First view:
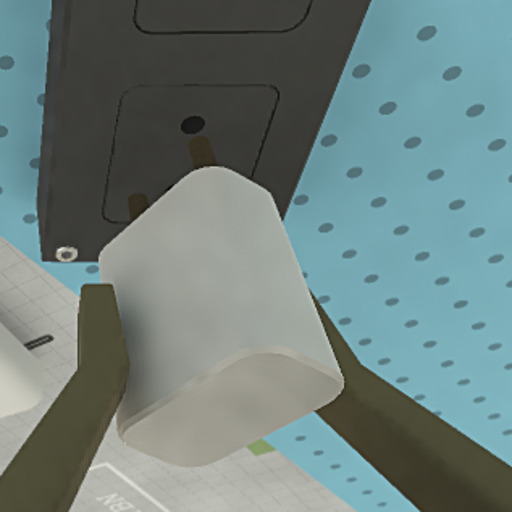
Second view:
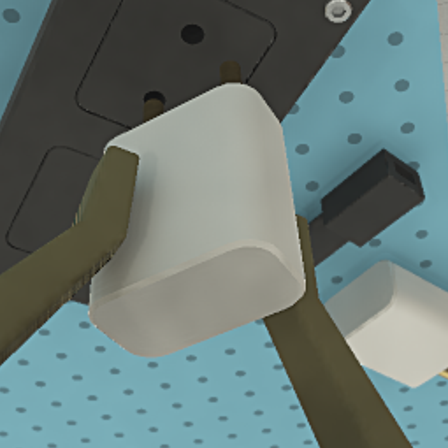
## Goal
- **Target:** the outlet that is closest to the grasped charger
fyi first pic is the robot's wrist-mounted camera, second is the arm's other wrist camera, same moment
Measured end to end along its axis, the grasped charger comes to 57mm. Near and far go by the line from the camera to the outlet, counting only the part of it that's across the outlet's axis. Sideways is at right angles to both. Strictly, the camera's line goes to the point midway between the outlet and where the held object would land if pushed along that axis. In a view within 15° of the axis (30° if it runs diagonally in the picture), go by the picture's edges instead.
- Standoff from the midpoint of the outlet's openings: 3.9 mm
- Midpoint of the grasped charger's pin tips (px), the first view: (166, 171)
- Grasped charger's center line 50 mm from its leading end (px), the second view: (196, 271)
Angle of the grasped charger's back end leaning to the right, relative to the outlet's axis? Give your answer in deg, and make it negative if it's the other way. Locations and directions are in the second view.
3
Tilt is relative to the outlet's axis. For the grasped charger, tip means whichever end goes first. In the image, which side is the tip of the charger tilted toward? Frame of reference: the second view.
Left
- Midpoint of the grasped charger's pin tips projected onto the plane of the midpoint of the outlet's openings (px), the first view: (163, 159)
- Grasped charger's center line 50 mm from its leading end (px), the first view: (215, 375)
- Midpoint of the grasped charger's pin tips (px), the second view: (191, 86)
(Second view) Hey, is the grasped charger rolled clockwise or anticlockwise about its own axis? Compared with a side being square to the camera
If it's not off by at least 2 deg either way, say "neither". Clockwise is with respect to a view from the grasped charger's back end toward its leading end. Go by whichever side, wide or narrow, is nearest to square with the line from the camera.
Anticlockwise
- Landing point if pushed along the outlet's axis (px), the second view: (191, 76)
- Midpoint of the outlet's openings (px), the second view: (172, 68)
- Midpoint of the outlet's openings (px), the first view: (184, 159)
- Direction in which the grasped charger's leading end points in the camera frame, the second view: [-0.08, -0.70, 0.71]
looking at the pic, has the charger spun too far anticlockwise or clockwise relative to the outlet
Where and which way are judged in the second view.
clockwise
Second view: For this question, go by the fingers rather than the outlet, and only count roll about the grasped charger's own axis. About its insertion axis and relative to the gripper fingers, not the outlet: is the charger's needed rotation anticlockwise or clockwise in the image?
anticlockwise
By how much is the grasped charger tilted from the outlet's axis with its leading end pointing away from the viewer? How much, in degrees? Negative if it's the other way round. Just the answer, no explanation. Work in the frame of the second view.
-1
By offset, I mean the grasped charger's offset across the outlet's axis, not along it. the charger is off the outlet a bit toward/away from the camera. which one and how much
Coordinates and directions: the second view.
away, 1.7 mm
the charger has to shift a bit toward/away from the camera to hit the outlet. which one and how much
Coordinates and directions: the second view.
toward, 1.7 mm
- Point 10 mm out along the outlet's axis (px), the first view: (194, 191)
